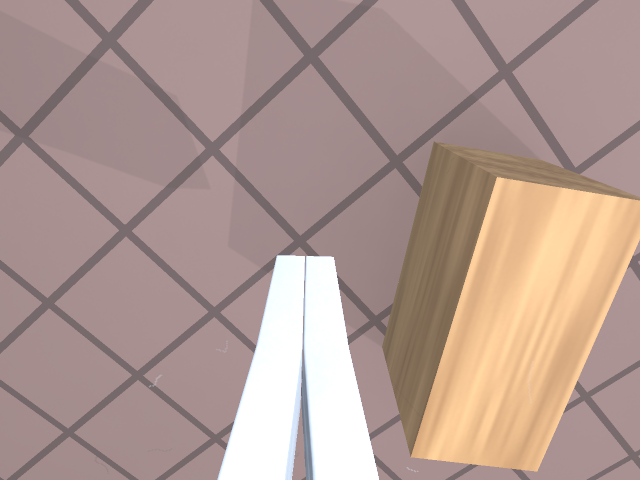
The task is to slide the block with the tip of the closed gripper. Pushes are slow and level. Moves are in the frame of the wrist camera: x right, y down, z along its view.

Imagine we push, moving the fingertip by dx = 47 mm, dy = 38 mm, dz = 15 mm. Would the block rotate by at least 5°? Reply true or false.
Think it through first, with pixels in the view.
The push goes from [304, 289] to [479, 423].
In the view, it goes mostly right.
The center of mass is at [481, 294]. Projected to the push's height, it's at [499, 317].
The push's line passes below the center of mass.
Pushing right, below the center of mass, turns it counterclockwise.
Answer: true
